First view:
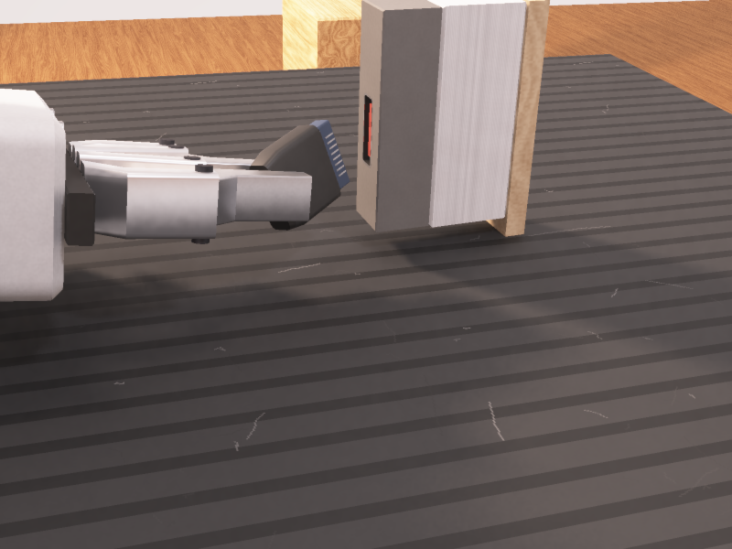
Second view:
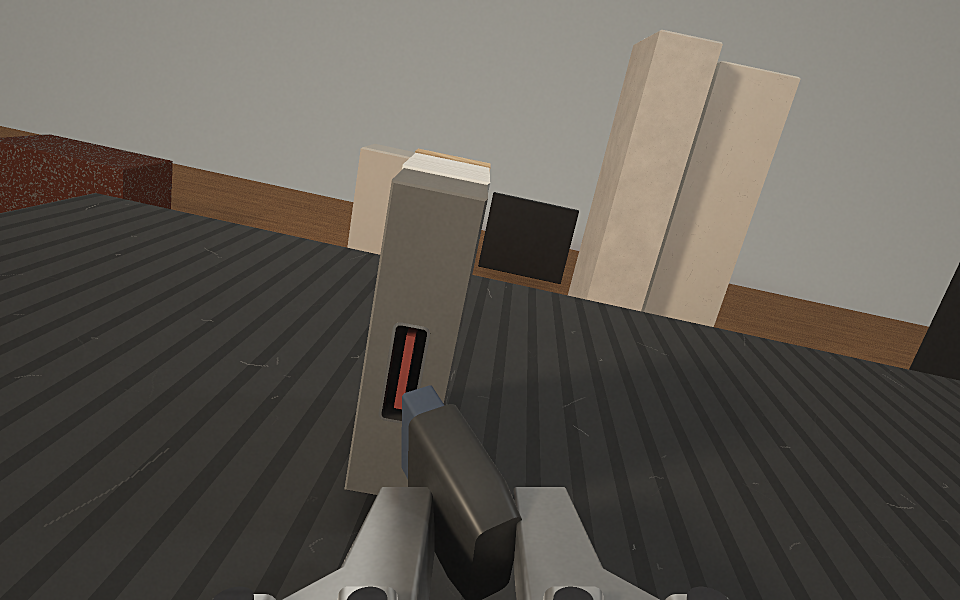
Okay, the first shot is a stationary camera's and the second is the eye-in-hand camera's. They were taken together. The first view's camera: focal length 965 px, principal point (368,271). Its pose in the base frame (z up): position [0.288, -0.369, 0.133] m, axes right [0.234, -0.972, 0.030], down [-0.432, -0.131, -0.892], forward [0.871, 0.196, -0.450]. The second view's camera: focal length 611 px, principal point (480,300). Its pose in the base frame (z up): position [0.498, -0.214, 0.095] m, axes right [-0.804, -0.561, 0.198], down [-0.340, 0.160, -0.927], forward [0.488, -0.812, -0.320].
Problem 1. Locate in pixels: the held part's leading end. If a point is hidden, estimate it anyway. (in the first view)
(332,151)
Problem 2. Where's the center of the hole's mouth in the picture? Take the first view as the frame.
(367,130)
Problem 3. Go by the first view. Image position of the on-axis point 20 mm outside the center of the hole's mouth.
(305,136)
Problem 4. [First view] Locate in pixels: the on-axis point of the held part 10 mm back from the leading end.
(312,166)
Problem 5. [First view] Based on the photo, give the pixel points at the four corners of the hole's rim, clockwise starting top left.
(364,94), (372,100), (370,166), (362,159)
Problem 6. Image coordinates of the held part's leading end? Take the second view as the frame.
(415,427)
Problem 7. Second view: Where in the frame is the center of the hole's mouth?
(403,374)
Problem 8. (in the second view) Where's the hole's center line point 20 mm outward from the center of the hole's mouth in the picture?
(389,425)
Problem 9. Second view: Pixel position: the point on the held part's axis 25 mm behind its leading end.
(479,537)
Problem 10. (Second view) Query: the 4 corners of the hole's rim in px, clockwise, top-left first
(396,324), (427,330), (410,422), (380,417)
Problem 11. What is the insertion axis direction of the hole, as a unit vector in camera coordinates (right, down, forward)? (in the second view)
[0.01, -0.32, 0.95]
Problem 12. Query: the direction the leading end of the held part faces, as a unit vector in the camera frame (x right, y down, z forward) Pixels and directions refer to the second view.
[-0.48, -0.56, 0.68]
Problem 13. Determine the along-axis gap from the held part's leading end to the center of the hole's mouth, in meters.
0.0128 m
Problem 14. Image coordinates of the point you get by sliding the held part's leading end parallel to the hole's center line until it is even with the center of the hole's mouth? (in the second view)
(422,395)
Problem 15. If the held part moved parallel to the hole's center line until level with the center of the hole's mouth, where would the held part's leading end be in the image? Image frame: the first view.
(372,147)
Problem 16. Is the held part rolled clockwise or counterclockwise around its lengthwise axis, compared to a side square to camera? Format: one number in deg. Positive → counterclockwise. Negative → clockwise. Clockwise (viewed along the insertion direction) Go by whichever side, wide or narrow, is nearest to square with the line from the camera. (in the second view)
-20
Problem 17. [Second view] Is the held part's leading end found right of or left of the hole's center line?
right
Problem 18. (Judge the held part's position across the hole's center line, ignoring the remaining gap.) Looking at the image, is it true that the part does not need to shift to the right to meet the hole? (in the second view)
Yes
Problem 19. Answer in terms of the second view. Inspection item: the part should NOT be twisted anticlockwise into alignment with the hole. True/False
True
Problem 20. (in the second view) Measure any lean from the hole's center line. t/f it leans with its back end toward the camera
false
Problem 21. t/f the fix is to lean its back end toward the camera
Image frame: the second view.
true
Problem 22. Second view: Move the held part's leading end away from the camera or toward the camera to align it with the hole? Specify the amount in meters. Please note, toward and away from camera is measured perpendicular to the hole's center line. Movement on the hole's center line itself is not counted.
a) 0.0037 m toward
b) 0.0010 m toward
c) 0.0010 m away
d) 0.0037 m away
a
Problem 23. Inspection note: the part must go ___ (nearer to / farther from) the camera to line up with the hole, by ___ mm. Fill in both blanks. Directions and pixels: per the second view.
Nearer to, 3.7 mm
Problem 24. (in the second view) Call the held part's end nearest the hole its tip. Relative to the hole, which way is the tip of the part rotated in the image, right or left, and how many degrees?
Left, 33 degrees
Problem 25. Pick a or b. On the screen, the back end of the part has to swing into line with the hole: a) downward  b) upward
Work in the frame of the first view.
b
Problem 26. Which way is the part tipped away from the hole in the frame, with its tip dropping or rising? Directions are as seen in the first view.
rising
